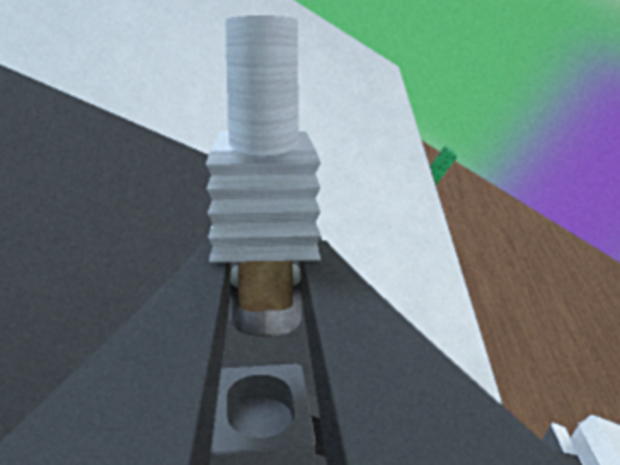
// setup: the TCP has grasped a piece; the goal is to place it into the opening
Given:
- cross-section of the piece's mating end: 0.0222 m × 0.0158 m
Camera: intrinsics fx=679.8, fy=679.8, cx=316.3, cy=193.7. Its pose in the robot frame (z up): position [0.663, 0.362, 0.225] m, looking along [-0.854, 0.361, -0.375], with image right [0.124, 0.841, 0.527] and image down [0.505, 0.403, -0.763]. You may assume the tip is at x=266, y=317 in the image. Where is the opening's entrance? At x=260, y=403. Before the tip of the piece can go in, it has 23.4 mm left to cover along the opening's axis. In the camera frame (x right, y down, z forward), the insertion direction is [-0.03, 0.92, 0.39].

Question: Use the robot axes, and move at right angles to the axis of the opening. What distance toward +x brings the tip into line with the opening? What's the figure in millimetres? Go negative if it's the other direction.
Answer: +1.6
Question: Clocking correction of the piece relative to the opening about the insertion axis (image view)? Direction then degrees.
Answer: CCW 3.3 deg
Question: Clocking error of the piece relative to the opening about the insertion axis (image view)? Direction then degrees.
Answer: CW 3.3 deg
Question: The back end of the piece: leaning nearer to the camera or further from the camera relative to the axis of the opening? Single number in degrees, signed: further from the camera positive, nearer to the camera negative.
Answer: +11.4
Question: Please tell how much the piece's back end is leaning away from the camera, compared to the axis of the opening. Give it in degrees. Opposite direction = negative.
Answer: +11.4
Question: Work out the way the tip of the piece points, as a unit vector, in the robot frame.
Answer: [0.32, 0.47, -0.82]
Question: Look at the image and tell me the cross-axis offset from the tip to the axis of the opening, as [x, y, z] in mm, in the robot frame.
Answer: [1.6, -1.5, -0.6]
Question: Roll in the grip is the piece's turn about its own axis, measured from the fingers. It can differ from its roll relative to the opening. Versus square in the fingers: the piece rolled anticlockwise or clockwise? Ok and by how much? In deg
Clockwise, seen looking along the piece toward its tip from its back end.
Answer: 0.0°
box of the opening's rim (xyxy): [226, 374, 294, 437]
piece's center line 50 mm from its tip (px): x=262, y=99
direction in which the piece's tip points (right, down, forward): [0.00, 0.98, 0.20]
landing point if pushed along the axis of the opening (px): x=266, y=399
